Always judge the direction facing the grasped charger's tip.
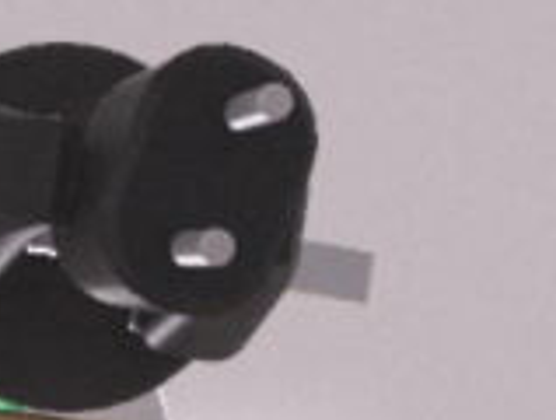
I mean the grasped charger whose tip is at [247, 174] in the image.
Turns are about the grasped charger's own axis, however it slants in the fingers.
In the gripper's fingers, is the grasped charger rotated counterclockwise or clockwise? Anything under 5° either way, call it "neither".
clockwise
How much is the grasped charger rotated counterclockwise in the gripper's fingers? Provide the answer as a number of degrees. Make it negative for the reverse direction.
-13
